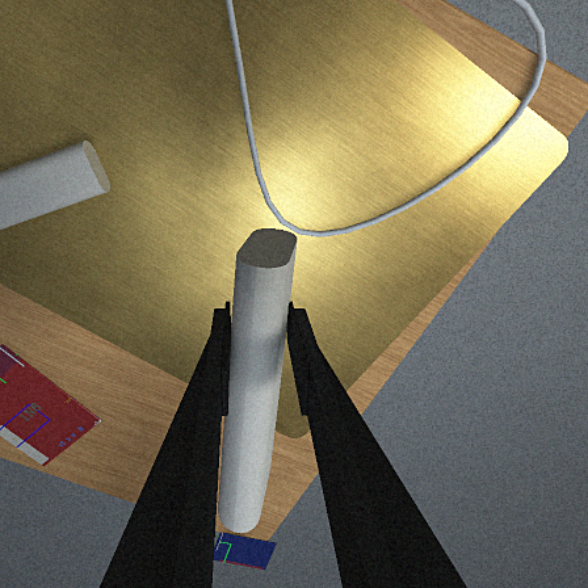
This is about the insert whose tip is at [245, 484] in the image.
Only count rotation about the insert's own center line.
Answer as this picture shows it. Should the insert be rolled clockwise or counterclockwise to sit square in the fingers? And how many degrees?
15.3 degrees counterclockwise
